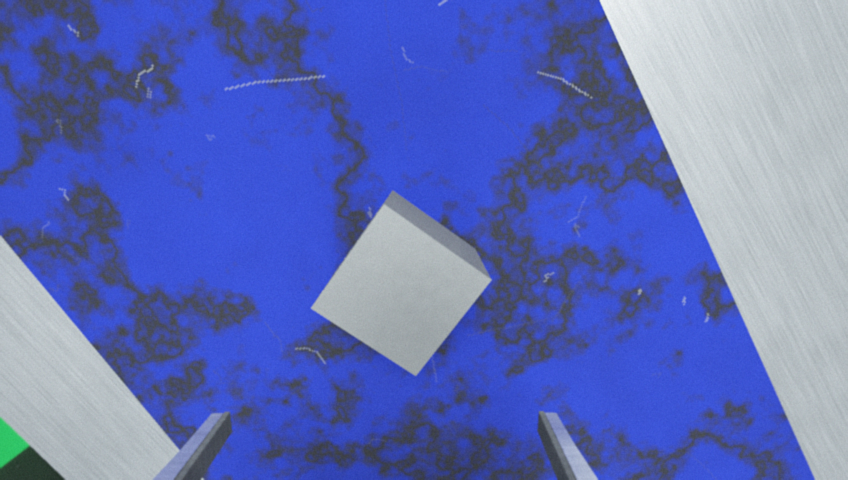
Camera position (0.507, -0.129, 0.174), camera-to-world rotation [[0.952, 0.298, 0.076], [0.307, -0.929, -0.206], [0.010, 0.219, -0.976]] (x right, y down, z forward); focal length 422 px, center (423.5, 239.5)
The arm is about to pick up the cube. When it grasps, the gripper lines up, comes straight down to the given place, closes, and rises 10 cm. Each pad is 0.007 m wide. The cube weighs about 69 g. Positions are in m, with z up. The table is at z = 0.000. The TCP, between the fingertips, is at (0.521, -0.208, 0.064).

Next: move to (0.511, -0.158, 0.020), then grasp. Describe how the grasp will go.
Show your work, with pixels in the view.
Open fingertips: (284, 224) and (527, 225)
Their height above the table: 0.020 m
Way in: clear.
The fingers overlap it by 0.023 m from their tips.
They meet a corner or a slope.
That's too steep for friction to hold.
Answer: It slips out as the fingers close.
